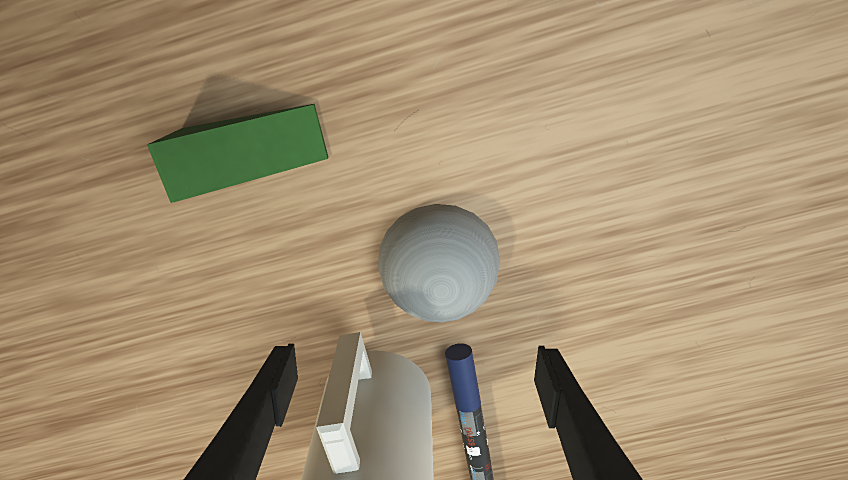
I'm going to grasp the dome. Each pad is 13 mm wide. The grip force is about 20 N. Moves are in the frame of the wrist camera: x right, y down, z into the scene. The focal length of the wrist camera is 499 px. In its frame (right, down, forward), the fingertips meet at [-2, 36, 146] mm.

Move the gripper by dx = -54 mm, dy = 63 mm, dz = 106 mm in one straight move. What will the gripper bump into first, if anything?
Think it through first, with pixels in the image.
Path of the gripper's tip: [416, 361] to [312, 434]
Height above the table: 133 mm to 62 mm
After 122 mm, a finger hits the mug at [391, 441].
Answer: The mug
